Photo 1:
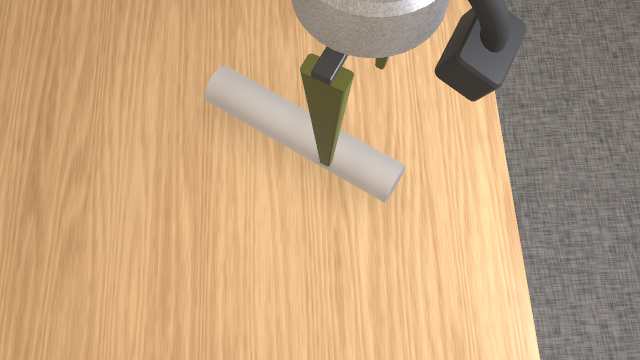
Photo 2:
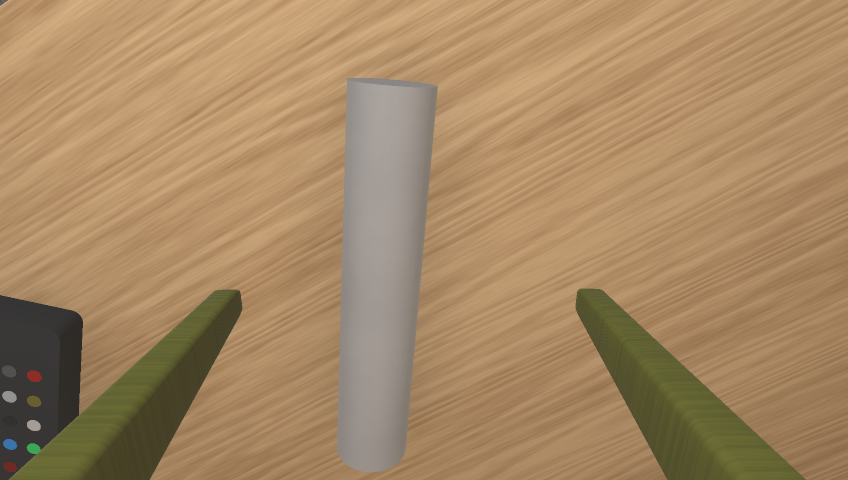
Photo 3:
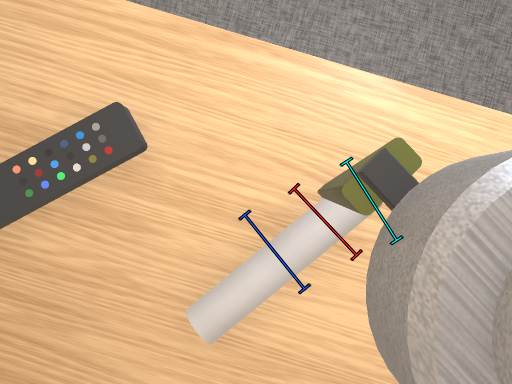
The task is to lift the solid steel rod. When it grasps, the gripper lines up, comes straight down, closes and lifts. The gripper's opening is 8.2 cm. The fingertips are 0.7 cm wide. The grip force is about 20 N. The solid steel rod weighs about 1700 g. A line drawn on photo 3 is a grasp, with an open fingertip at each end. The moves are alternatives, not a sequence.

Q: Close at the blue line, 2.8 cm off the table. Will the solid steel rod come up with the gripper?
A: No

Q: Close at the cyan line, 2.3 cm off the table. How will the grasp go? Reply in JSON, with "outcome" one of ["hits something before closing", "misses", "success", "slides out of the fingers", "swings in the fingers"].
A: {"outcome": "slides out of the fingers"}

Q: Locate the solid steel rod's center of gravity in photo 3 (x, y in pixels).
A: [283, 257]
